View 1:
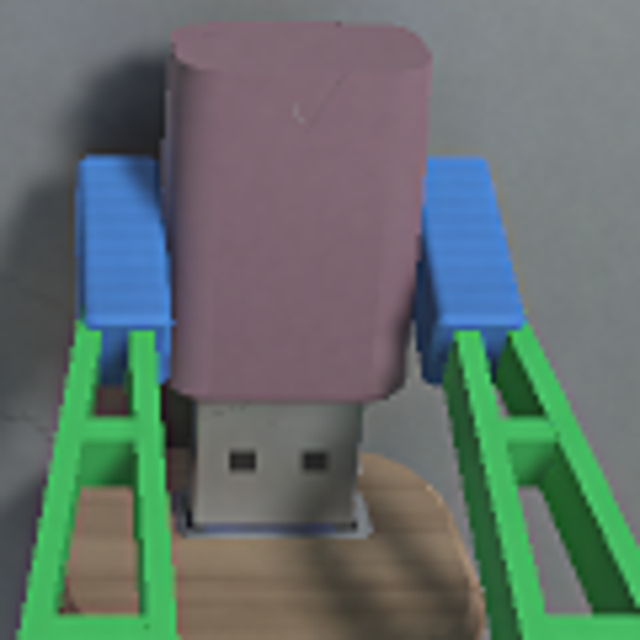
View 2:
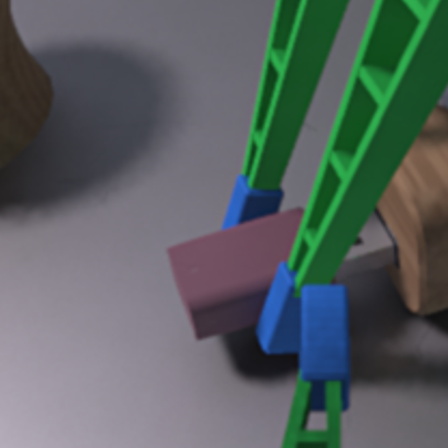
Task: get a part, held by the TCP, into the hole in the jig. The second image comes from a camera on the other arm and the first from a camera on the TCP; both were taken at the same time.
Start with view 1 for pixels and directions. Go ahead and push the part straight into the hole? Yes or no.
Yes. It's lined up and straight, so slide it straight in.
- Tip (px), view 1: (270, 511)
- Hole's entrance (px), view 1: (269, 513)
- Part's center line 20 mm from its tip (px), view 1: (285, 270)
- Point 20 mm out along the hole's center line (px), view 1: (283, 272)
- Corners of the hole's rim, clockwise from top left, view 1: (182, 495), (348, 495), (359, 532), (188, 532)
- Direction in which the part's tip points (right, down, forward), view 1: [0.00, 0.92, 0.38]
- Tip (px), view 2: (382, 231)
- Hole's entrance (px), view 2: (383, 231)
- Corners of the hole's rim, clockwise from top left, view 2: (369, 198), (397, 244), (398, 265), (371, 219)
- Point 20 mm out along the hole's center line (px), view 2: (276, 265)
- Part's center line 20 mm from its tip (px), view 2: (275, 265)
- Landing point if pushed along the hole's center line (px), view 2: (383, 231)
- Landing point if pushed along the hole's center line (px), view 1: (270, 513)
